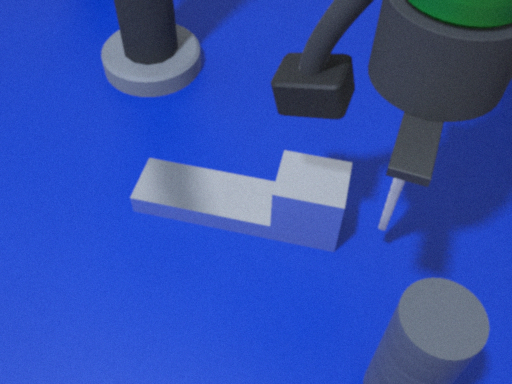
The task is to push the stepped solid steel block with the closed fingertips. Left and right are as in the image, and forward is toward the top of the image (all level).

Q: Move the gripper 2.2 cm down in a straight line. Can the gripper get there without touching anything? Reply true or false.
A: true
